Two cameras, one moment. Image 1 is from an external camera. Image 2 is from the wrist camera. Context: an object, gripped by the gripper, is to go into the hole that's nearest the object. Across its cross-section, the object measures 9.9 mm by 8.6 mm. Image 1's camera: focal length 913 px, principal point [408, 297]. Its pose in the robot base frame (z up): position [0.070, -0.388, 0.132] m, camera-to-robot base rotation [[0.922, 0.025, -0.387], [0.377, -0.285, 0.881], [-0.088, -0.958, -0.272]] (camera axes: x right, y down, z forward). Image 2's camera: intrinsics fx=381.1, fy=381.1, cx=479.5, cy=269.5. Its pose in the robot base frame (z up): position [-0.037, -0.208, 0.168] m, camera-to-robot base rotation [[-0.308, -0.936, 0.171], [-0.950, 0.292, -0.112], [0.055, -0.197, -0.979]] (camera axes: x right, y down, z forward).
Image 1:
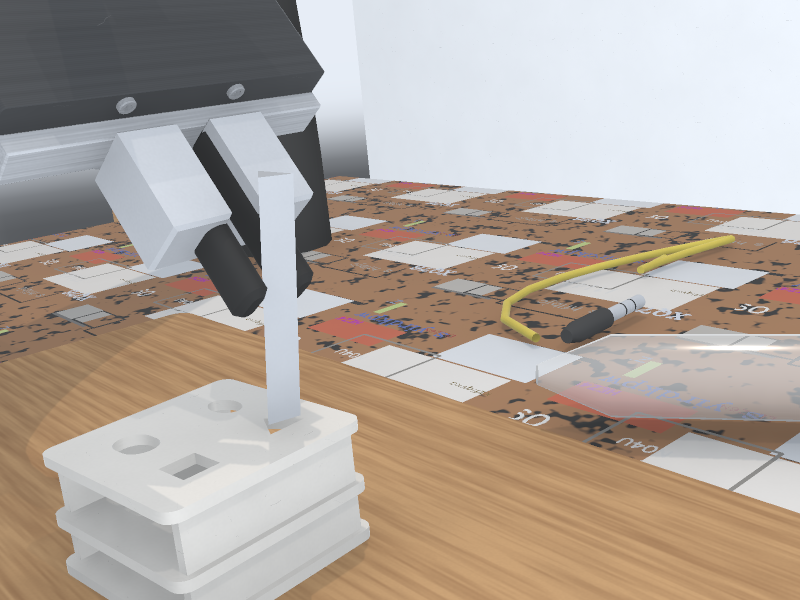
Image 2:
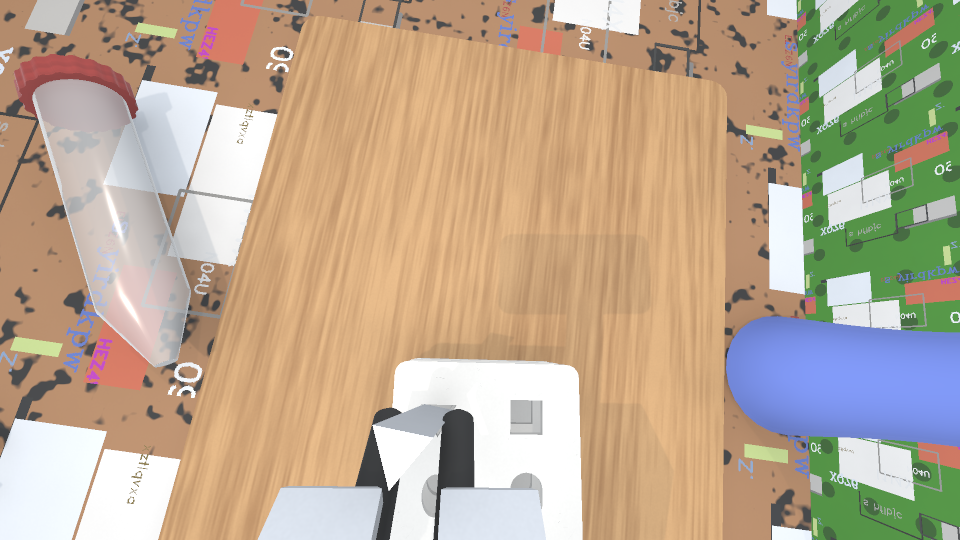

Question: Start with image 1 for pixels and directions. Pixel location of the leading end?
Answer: [279, 416]

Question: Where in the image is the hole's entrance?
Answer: [279, 423]

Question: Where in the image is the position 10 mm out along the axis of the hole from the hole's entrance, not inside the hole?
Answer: [274, 389]

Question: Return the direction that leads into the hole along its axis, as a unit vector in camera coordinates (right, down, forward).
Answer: [0.09, 0.96, 0.27]

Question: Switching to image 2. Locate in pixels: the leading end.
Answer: [437, 416]

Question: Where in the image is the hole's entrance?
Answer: [438, 415]

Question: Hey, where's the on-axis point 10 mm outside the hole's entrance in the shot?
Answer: [436, 421]

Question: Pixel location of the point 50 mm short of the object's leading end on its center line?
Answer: [413, 437]

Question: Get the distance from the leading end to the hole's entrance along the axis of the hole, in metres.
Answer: 0.0021 m

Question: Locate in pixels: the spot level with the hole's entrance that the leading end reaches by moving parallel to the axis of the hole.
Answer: [437, 415]

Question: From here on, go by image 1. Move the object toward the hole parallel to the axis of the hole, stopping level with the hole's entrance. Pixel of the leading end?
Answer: [280, 423]

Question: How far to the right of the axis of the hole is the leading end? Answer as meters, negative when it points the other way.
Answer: 0.0002

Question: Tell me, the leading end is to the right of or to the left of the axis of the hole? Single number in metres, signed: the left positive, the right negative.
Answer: -0.0002

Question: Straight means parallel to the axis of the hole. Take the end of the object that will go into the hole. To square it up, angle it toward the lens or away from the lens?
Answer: Toward the lens

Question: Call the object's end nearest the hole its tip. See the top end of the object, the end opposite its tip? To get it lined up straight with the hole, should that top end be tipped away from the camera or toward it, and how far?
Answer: Away from the camera, 3 degrees.

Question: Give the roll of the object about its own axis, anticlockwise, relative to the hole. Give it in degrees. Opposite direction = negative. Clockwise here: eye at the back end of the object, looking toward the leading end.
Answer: -10

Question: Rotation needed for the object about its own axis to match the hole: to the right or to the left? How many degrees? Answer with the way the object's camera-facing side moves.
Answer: Right, 10°

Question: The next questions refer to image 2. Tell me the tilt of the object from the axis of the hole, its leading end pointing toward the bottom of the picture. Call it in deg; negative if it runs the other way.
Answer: 5

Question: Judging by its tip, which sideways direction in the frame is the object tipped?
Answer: Right

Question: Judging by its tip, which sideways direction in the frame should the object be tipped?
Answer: Left
